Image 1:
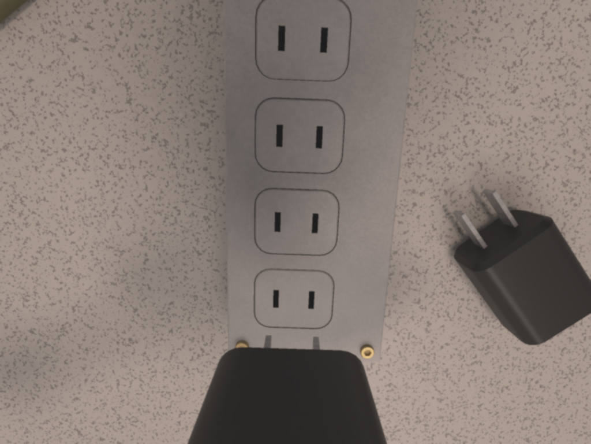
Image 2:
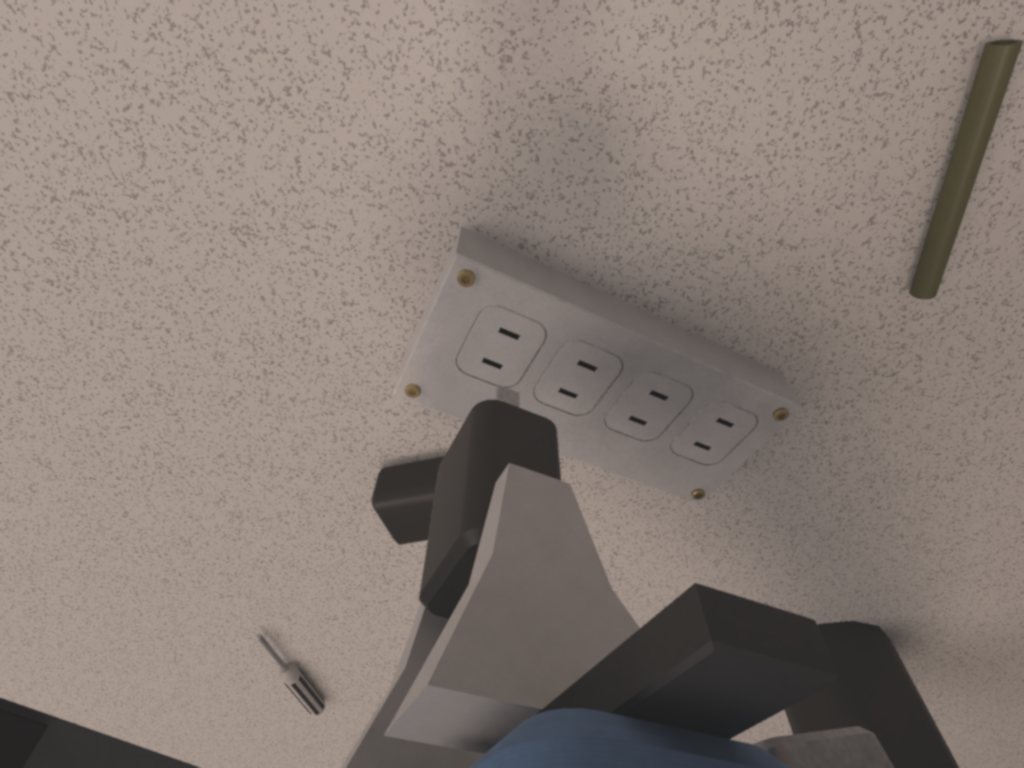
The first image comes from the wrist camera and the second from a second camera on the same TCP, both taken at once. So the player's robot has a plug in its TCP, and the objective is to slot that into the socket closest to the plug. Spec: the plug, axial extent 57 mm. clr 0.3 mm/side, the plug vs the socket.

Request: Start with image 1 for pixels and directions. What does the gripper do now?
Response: It's lined up and straight, so slide it straight in.
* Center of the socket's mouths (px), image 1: [293, 299]
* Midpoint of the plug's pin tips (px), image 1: [291, 345]
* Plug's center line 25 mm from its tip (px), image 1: [289, 420]
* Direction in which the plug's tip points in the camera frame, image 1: [0.00, -0.22, 0.97]
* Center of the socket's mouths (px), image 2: [500, 349]
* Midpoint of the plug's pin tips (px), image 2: [498, 405]
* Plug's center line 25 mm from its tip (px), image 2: [495, 472]
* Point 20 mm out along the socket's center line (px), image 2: [498, 387]
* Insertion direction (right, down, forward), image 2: [0.00, -0.62, 0.78]
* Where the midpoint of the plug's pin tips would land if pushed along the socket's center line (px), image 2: [500, 348]
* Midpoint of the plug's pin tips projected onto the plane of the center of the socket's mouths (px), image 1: [293, 299]
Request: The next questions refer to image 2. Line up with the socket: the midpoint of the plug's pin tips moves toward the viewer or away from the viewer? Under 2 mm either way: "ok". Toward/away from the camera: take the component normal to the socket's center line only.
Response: ok
